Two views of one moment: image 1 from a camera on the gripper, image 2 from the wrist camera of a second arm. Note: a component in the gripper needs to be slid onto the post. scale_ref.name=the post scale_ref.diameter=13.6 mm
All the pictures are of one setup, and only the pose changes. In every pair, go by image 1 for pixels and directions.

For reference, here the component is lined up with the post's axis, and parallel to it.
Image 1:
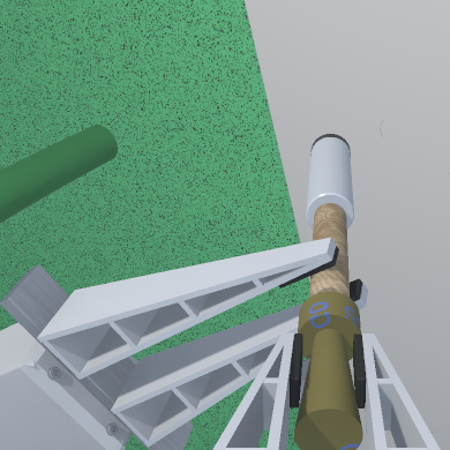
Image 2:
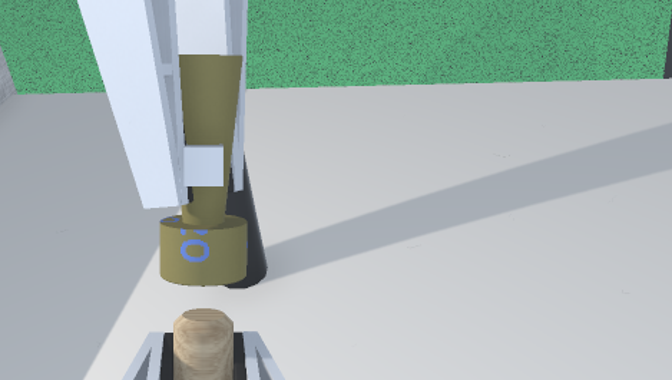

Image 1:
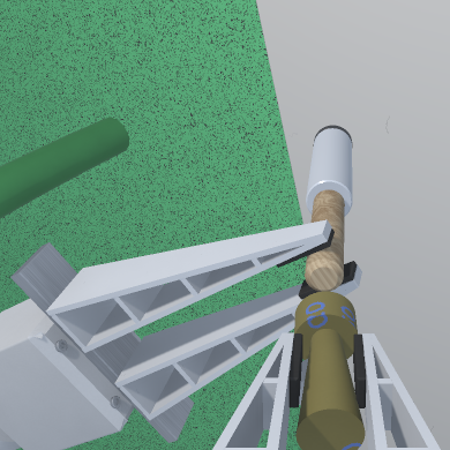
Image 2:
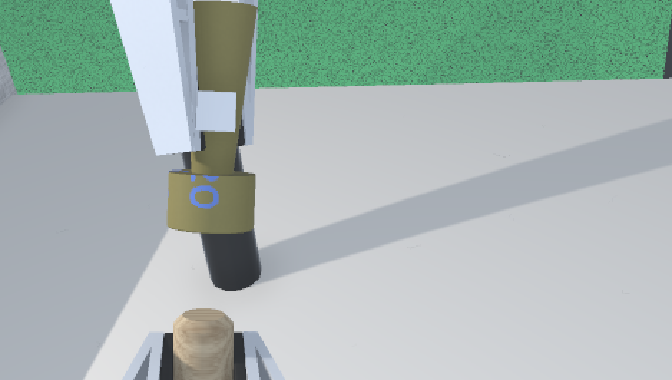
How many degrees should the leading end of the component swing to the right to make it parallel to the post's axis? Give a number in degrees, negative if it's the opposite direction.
+4

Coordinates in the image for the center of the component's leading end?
(325, 316)

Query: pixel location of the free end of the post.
(323, 278)

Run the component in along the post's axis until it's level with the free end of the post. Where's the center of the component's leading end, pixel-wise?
(327, 281)

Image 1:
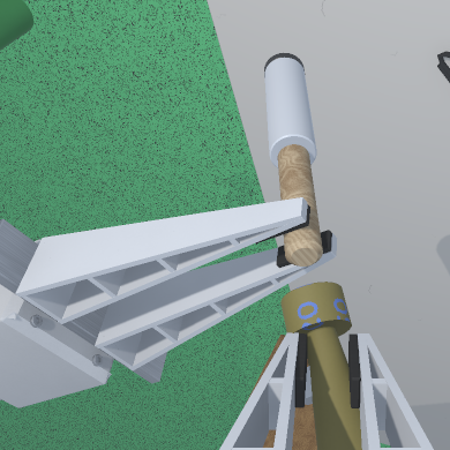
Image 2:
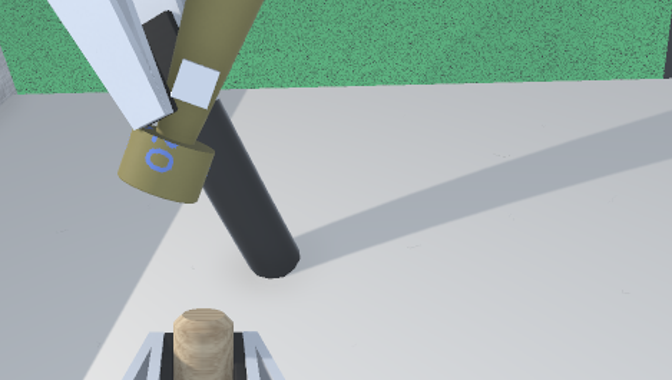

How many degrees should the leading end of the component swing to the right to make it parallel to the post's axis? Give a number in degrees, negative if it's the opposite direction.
+6

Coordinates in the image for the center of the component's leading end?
(311, 295)

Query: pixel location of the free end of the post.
(304, 257)

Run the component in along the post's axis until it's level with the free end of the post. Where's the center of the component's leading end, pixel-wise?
(304, 232)
